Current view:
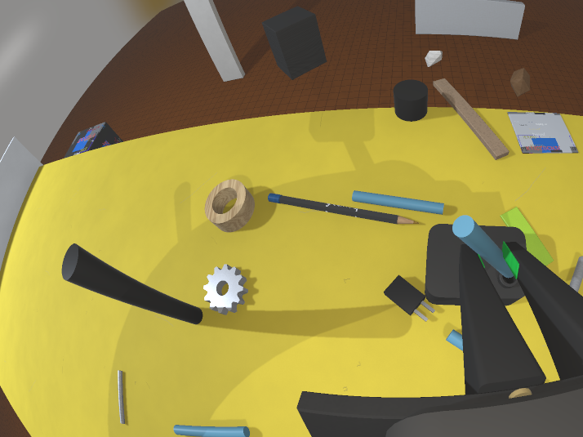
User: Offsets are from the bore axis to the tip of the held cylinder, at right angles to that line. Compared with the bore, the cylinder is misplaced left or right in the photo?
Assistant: Left
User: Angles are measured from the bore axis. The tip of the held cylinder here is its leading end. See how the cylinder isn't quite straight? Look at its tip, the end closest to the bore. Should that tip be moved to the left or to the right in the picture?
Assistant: Left
